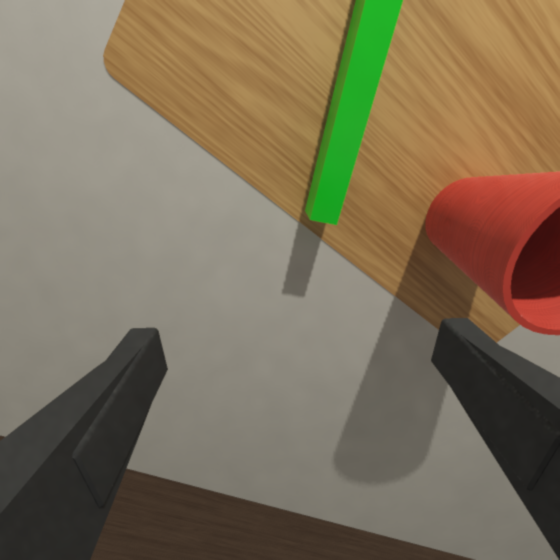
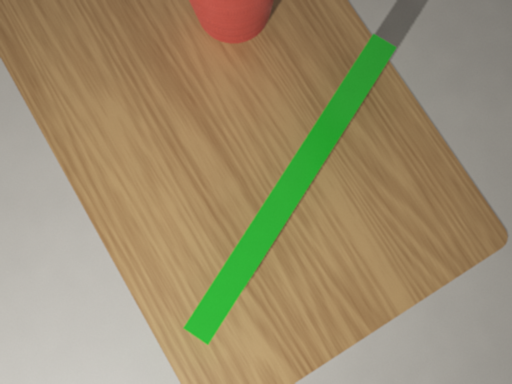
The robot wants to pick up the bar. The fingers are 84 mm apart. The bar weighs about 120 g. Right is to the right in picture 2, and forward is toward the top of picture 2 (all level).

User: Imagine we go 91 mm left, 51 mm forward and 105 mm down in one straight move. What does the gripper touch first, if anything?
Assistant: The cup
